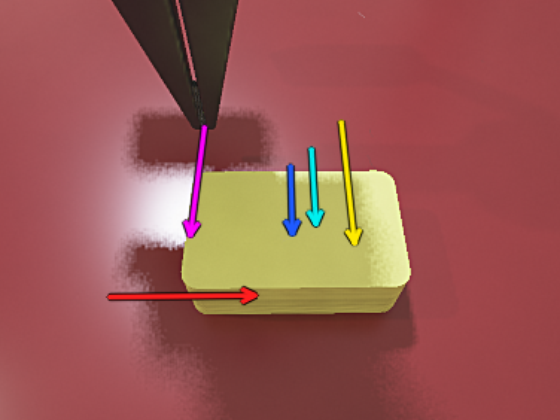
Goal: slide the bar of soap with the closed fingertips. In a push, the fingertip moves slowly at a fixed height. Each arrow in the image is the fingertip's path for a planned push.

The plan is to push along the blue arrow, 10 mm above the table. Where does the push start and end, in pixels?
From (290, 166) to (292, 233)

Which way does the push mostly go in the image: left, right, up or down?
down

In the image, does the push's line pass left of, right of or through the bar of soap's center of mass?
Through it

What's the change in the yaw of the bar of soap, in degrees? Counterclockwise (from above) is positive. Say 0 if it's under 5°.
0
